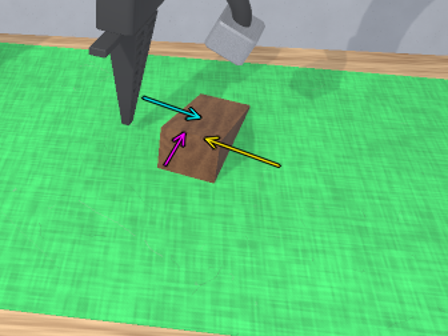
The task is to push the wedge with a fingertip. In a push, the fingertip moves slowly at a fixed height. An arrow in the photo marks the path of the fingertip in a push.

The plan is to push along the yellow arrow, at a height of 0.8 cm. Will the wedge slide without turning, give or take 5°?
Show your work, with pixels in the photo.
The push goes from [279, 165] to [206, 139].
In the photo, it goes mostly left.
The center of mass is at [202, 133]. Projected to the push's height, it's at [202, 138].
The push's line passes through the center of mass.
Pushing left, through the center of mass, slides it with almost no turn.
Answer: Yes.
